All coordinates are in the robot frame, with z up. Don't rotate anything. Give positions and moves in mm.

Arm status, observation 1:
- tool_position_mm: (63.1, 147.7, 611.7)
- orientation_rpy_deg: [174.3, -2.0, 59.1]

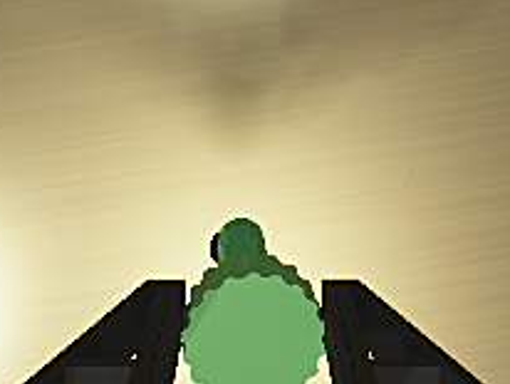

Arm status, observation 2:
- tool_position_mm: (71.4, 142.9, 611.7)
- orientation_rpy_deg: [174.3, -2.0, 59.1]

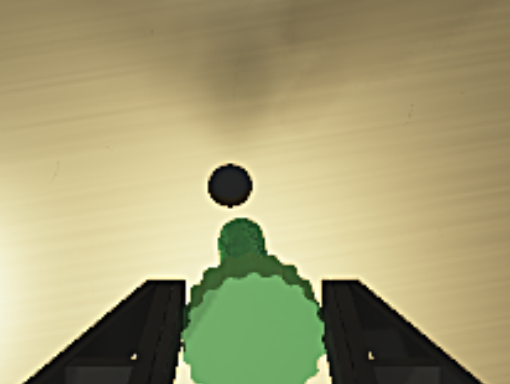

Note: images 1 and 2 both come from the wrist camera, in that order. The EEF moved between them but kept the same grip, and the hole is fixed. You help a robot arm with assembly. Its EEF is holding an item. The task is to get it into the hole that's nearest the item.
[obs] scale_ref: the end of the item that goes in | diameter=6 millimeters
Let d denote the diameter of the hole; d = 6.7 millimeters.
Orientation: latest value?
[174.3, -2.0, 59.1]
